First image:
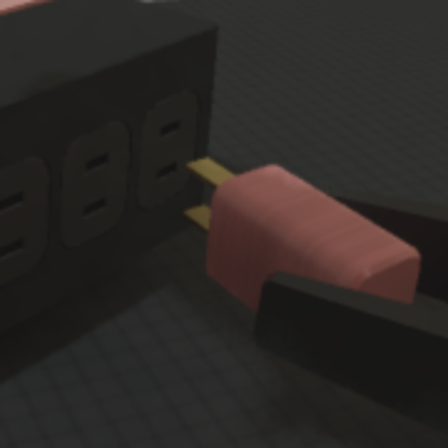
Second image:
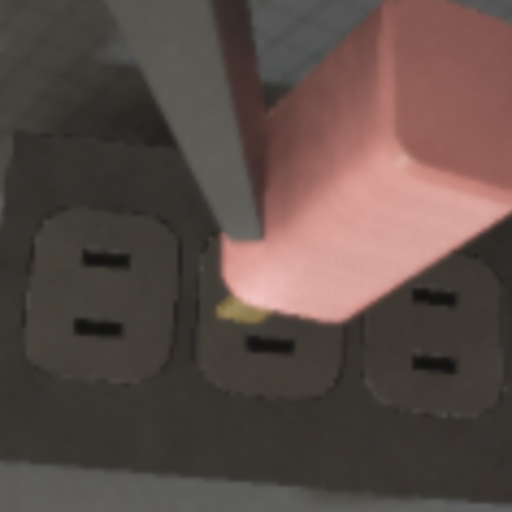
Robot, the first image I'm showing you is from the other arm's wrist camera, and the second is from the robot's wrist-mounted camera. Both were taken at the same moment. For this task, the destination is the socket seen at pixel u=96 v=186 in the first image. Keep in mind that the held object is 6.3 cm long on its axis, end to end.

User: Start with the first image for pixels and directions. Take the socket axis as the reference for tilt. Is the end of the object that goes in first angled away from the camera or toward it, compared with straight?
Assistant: away
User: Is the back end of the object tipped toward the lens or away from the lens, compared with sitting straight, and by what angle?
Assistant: Toward the lens, 14°
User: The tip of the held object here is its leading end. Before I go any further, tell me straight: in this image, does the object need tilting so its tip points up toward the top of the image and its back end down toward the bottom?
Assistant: No
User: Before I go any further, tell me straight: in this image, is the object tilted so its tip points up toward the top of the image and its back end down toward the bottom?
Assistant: Yes
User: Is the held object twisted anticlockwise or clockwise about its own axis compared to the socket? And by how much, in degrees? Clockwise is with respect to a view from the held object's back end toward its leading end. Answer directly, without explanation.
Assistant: anticlockwise, 1 degree
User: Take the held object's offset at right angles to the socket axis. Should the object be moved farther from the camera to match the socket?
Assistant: No
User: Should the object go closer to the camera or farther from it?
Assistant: Closer
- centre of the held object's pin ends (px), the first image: (194, 187)
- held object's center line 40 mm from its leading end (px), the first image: (305, 264)
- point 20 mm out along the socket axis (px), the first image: (157, 215)
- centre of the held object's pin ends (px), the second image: (238, 277)
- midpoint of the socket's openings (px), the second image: (271, 309)
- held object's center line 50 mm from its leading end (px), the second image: (408, 135)
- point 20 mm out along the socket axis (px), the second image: (293, 260)
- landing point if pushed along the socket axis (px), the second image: (218, 335)
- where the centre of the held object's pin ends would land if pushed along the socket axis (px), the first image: (120, 154)
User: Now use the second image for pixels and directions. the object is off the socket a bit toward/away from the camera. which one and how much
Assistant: toward, 8.0 mm
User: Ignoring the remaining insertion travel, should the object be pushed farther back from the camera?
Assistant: Yes.
